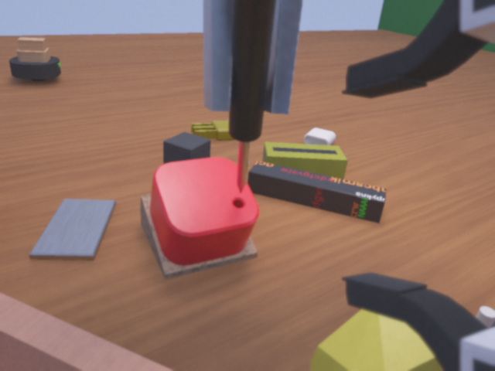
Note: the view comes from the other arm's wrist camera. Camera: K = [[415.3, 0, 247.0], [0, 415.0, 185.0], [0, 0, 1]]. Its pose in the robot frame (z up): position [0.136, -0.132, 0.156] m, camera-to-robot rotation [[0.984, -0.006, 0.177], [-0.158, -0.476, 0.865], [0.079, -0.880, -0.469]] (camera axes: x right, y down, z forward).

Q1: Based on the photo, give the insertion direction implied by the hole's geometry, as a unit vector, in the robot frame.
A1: [-0.11, 0.36, -0.93]

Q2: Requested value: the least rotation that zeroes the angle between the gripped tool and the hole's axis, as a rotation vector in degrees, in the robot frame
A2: [2, 9, 3]

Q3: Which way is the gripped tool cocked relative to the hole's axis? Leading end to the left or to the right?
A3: Right

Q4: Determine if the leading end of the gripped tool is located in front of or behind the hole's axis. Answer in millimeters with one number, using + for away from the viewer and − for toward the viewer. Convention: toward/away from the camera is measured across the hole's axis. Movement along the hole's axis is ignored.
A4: +2.3

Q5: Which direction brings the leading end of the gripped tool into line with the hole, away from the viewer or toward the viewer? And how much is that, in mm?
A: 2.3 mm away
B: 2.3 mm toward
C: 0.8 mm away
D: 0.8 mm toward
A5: B

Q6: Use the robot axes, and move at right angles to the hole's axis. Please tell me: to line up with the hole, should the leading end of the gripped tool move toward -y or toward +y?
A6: -y

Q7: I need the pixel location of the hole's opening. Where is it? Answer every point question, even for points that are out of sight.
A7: (238, 202)

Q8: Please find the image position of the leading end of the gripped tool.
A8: (240, 192)

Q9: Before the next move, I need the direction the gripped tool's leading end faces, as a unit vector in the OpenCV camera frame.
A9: [-0.06, 0.68, 0.73]

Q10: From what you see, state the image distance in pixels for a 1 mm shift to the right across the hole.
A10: 2.1

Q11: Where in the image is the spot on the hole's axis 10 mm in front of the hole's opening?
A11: (243, 188)

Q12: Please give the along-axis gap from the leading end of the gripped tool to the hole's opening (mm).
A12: 4.4 mm

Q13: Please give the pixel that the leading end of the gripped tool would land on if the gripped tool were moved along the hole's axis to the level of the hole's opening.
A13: (238, 198)

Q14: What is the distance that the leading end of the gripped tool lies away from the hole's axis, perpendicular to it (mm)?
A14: 2.4 mm
